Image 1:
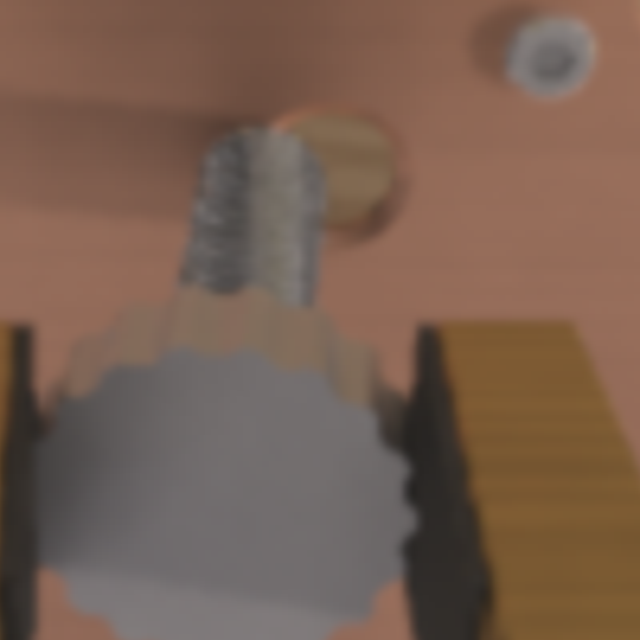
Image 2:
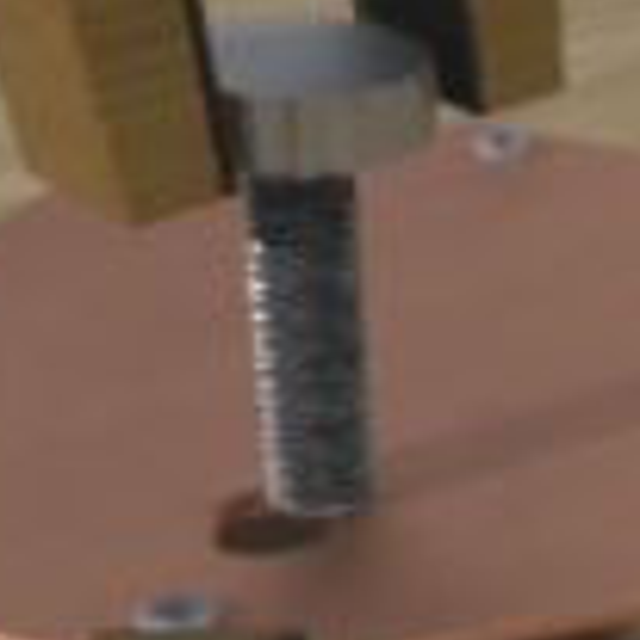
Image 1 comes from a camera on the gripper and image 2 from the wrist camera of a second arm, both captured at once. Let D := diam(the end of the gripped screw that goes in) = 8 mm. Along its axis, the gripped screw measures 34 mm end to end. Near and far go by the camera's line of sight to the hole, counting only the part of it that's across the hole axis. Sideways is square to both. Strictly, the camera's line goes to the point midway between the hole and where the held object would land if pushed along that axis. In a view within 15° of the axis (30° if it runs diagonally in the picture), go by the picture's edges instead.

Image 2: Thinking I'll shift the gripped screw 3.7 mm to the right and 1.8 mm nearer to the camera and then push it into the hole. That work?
Not yet. That move goes the wrong way. Tilt the gripped screw's back end 6 degrees to the left and 3 degrees nearer to the camera, pivoting on its leading end. Move the gripped screw 3.7 mm to the left and 1.8 mm nearer to the camera. Then push it straight in.
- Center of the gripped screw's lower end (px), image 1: (262, 182)
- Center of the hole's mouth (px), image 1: (329, 179)
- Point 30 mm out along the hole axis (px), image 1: (372, 467)
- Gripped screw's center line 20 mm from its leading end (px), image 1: (238, 360)
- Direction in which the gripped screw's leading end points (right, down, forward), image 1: [0.11, -0.55, 0.83]
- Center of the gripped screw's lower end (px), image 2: (320, 495)
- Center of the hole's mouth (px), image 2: (272, 520)
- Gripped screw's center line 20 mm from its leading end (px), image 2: (303, 241)
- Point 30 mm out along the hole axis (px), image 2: (195, 141)
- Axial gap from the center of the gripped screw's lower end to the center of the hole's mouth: 0.6 mm
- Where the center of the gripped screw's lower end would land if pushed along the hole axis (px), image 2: (322, 501)
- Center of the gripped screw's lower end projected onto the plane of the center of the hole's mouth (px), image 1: (261, 178)
